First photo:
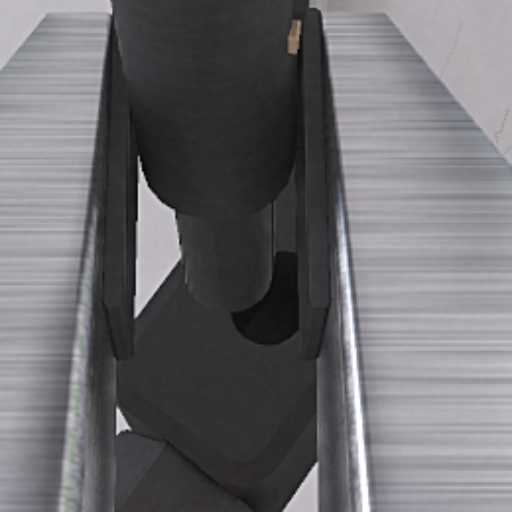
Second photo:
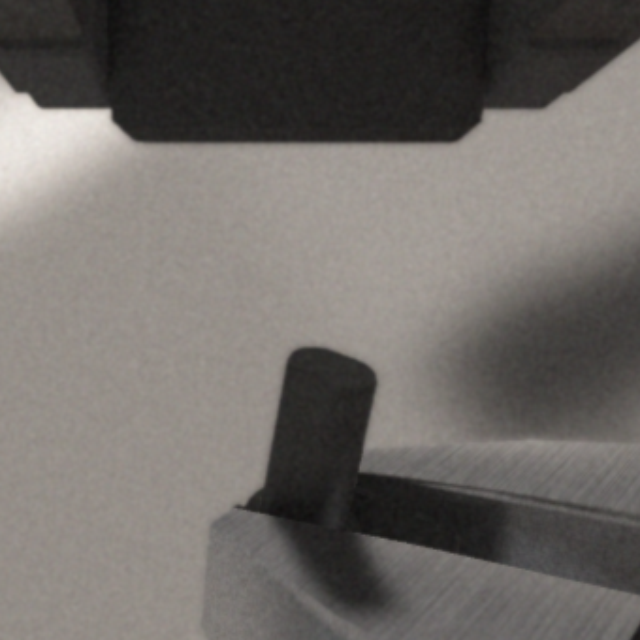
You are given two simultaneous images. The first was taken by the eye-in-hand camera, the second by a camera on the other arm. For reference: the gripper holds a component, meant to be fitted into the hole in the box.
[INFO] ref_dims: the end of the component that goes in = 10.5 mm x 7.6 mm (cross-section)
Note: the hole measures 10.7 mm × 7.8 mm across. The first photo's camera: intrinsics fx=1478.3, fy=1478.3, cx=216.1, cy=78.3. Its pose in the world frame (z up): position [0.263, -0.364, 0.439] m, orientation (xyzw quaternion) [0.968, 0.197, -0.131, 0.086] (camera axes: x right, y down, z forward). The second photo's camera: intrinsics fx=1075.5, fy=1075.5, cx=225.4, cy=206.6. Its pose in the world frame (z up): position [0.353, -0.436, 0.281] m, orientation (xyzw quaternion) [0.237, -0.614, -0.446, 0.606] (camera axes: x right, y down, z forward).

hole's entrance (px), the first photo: (275, 296)
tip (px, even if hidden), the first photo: (231, 259)
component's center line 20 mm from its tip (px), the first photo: (220, 142)
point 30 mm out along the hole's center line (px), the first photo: (271, 206)
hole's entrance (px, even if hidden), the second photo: (290, 129)
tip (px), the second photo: (332, 366)
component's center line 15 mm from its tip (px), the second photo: (310, 480)
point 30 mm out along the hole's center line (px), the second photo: (286, 396)
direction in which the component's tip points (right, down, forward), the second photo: [0.14, -0.93, -0.35]
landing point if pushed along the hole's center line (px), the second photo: (339, 127)
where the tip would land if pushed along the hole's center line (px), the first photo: (241, 331)
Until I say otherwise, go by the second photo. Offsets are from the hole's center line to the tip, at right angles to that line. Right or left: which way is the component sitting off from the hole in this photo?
right
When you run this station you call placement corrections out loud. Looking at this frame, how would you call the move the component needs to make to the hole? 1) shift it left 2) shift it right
1
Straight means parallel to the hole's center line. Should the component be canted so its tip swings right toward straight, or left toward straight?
Left
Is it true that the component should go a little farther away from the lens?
No
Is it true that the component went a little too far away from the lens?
Yes
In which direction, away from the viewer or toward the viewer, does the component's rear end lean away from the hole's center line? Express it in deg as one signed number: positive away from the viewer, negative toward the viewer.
+5.4
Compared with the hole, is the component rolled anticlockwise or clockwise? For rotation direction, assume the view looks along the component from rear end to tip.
anticlockwise
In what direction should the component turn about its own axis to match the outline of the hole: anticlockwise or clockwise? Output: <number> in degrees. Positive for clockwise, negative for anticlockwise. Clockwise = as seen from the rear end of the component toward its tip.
+28.5
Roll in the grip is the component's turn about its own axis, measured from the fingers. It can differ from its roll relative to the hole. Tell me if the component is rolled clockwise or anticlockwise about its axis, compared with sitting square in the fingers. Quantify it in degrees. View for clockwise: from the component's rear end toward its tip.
clockwise, 8.0 degrees
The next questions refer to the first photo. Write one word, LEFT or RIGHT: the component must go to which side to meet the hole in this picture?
RIGHT
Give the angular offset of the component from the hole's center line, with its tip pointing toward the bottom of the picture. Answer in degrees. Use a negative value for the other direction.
+10.1
